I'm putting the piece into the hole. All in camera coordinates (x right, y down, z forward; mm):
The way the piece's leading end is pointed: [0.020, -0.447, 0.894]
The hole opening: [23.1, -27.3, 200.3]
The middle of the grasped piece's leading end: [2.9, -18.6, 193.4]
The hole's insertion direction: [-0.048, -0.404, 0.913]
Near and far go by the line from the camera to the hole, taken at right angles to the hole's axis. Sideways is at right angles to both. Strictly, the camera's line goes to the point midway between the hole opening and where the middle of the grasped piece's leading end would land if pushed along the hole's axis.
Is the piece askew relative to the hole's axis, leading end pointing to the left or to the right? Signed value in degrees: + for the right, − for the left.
+4.6

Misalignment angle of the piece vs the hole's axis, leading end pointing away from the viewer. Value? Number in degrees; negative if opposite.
-1.2

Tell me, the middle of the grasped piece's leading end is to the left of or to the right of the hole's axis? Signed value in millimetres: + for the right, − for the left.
-21.2
